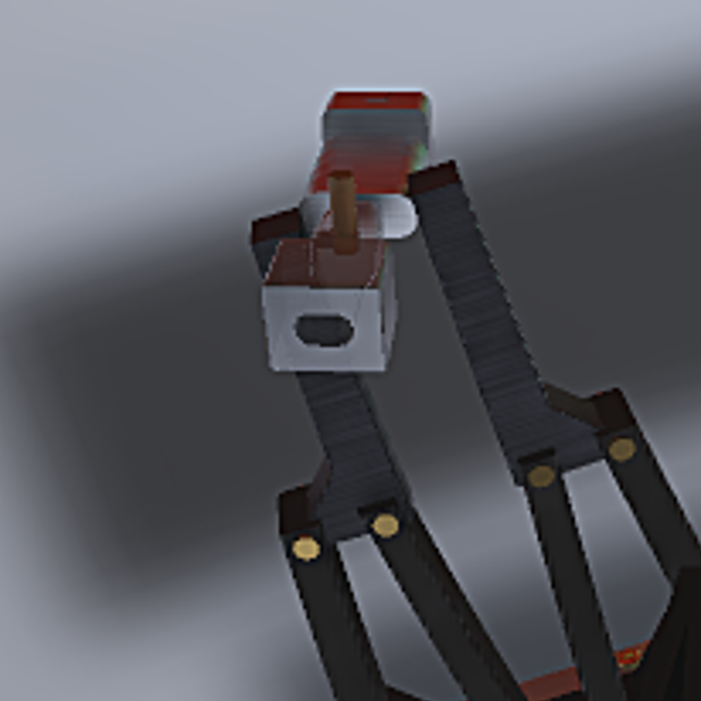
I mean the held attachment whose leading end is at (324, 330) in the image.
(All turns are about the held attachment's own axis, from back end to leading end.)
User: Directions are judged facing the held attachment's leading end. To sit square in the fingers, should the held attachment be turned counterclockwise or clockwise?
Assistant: counterclockwise
